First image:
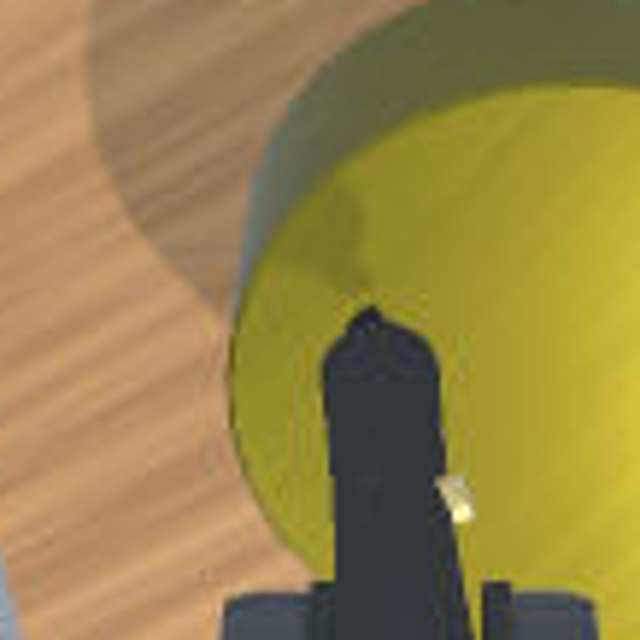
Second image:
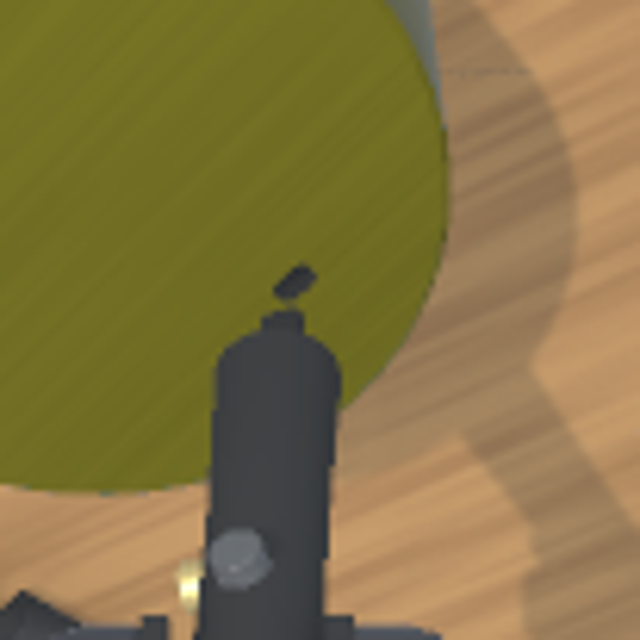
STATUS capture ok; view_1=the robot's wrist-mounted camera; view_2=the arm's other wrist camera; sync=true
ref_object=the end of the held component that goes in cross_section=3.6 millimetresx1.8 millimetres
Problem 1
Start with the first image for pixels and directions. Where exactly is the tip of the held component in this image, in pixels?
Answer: x=376, y=331
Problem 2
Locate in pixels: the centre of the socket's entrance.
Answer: x=364, y=323
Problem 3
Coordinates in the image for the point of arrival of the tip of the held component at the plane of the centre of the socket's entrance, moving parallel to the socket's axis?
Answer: x=375, y=311
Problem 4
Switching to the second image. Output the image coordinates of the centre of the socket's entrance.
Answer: x=294, y=283
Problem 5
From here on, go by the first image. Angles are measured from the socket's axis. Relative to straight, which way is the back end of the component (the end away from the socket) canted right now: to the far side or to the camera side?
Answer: Camera side
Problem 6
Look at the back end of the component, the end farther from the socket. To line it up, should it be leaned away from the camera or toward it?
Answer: Away
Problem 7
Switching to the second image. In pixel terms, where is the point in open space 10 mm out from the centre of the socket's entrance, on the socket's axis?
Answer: x=293, y=354
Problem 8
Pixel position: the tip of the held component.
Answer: x=282, y=319
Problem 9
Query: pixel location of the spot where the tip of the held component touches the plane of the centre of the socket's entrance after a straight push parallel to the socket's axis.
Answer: x=282, y=295
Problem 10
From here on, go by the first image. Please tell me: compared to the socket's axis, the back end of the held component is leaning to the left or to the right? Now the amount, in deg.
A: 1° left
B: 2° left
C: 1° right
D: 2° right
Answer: D
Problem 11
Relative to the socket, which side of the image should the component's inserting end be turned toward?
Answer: Right
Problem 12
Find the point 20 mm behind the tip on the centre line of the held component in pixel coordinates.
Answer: x=387, y=454
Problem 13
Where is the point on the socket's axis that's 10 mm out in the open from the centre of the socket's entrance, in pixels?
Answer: x=365, y=384
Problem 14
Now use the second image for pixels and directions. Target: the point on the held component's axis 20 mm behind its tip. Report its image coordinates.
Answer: x=270, y=487
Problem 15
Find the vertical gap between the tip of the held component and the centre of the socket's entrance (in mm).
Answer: 3.4
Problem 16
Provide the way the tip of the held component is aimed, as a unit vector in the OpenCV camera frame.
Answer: [0.06, -0.51, 0.86]
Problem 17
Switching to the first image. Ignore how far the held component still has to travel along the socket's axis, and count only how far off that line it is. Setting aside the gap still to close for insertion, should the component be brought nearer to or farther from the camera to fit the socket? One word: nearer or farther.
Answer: farther
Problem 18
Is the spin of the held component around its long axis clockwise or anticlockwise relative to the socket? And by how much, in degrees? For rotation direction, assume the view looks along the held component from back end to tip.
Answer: Unclear from this view: probably between 45° clockwise and 7° clockwise. I'd look again from closer, or from another side.
